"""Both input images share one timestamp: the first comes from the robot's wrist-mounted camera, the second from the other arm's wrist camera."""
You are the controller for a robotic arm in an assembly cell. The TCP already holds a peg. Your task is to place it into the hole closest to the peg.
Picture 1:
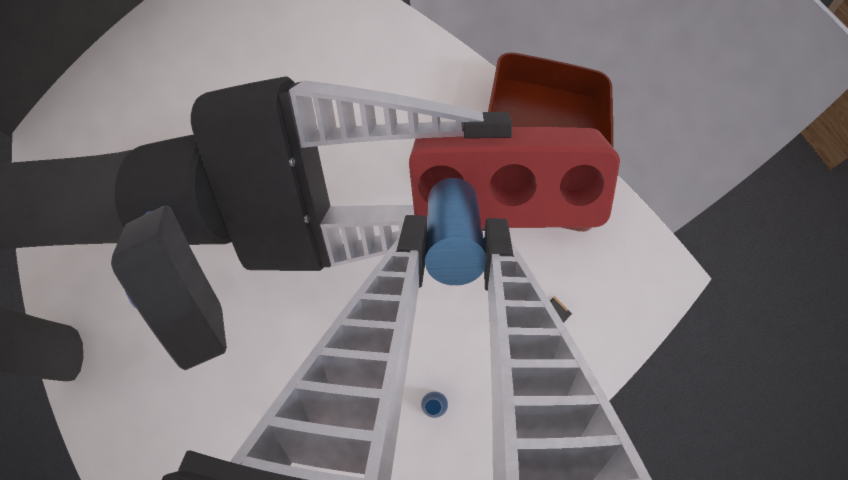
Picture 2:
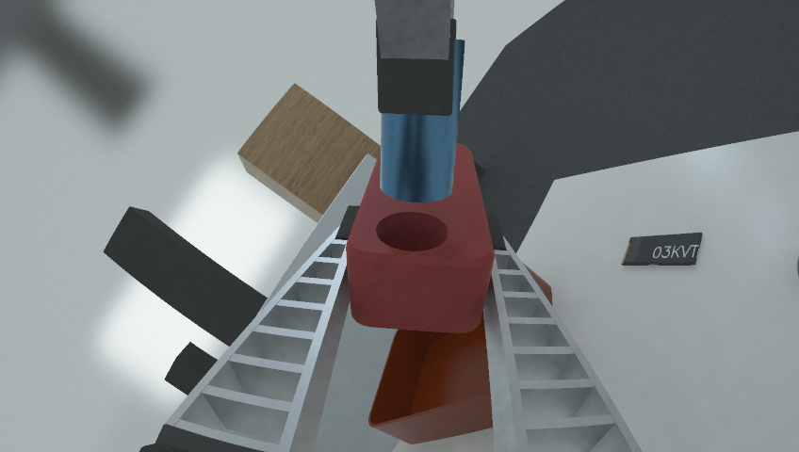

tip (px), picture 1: [452, 199]
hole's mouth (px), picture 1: [441, 186]
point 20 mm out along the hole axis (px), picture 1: [439, 208]
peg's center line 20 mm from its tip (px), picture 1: [454, 224]
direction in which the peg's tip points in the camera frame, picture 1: [0.03, -0.60, 0.80]
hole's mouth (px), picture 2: [412, 229]
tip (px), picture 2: [416, 187]
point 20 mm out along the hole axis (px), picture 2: [415, 169]
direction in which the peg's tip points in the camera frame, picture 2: [-0.04, 0.86, 0.51]
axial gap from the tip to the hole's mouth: 11.9 mm
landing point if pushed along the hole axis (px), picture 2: [414, 220]
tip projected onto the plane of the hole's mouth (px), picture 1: [453, 187]
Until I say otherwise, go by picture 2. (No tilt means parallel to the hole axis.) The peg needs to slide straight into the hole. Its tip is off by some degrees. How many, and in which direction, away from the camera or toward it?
3 degrees, toward the camera.
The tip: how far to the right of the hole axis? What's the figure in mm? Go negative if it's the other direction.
+0.6
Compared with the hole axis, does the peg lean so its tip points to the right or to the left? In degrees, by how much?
1° left
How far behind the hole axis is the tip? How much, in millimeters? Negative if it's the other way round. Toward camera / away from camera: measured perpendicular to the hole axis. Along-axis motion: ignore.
+5.4
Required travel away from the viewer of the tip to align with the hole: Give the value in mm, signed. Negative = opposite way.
-5.4
